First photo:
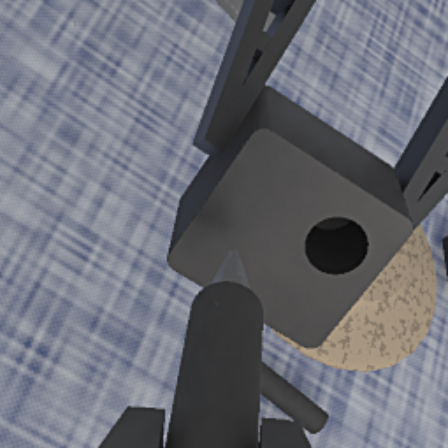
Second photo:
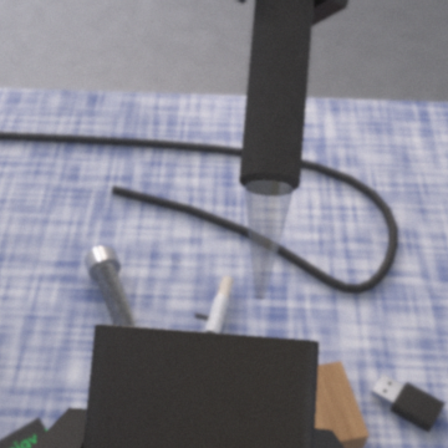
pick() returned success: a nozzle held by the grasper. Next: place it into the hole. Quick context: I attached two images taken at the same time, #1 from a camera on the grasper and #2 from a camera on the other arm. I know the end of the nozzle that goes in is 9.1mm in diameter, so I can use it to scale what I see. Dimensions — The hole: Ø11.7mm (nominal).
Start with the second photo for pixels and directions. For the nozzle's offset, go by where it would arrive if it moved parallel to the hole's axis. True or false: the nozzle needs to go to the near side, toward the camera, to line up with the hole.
True
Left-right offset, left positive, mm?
-17 mm
